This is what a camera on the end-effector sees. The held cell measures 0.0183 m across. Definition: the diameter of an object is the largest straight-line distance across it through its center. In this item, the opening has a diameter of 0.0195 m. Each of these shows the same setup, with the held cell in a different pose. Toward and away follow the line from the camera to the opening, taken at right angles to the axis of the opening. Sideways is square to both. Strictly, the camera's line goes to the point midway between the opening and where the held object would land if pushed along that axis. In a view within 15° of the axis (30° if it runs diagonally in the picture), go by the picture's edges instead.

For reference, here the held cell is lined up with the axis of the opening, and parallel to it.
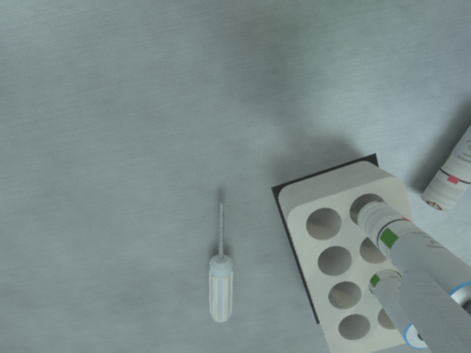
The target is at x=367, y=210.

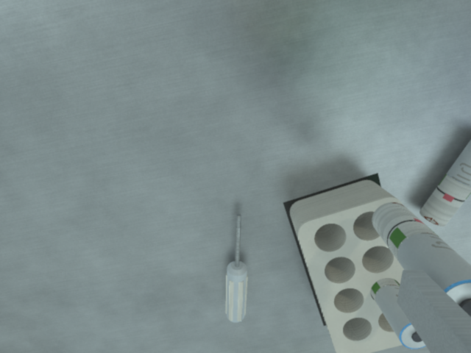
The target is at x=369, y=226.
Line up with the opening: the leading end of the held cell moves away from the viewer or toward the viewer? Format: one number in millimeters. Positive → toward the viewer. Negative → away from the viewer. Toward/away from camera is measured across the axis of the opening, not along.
-13.1
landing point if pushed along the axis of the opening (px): x=369, y=200
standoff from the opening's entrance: 26.7 mm
